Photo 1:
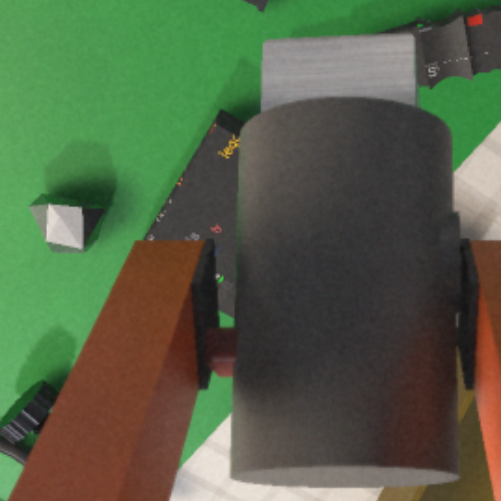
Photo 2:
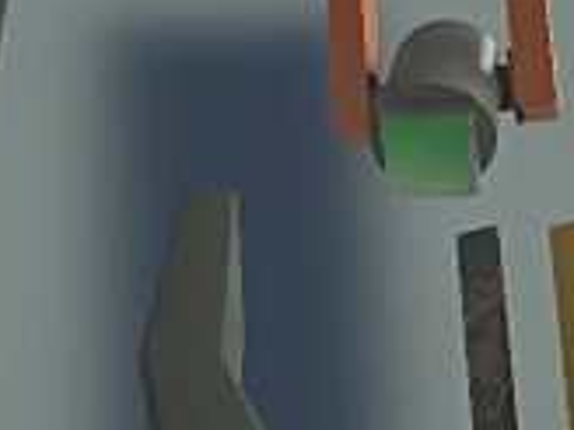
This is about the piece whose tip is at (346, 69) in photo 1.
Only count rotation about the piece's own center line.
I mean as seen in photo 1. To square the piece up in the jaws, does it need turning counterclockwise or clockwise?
clockwise
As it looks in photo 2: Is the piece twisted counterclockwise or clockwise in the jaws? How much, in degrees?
clockwise, 5°
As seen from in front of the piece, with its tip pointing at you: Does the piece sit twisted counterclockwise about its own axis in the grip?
no
